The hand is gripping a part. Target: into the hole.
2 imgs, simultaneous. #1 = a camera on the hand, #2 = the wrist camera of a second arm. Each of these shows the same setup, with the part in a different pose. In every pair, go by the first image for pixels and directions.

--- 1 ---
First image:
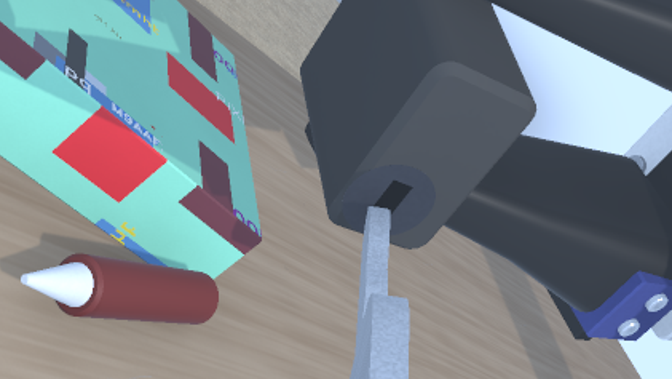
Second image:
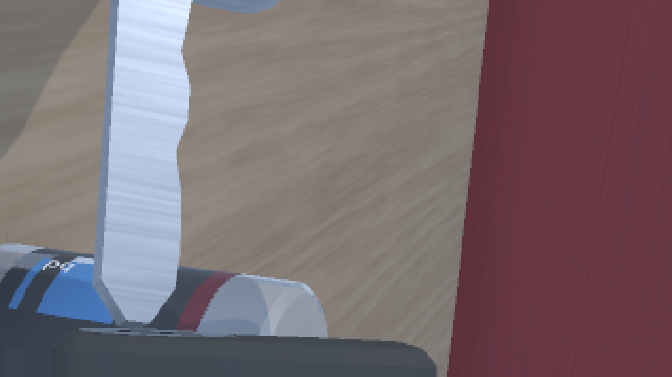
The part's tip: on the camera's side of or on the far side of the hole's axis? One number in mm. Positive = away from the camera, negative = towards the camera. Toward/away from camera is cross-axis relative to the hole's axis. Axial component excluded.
1
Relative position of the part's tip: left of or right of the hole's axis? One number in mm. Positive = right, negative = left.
-2
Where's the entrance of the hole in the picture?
[389, 201]
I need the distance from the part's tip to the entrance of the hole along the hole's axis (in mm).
1 mm

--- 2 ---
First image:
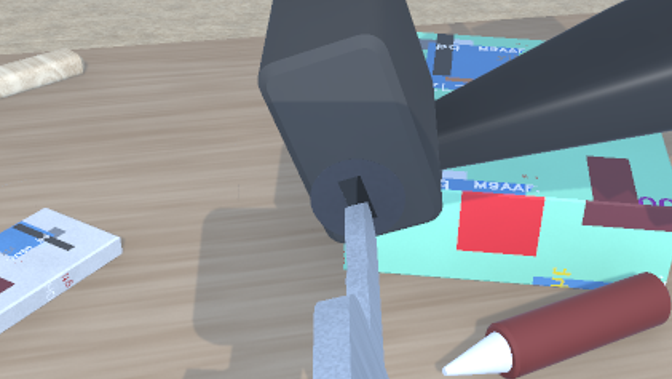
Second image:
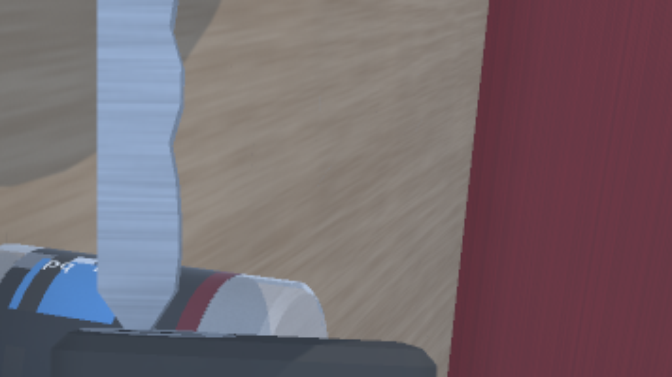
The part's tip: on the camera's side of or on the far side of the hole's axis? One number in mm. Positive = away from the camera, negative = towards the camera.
1
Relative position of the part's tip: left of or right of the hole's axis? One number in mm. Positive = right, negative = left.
0
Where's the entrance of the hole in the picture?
[357, 199]
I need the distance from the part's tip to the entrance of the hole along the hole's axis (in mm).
0 mm
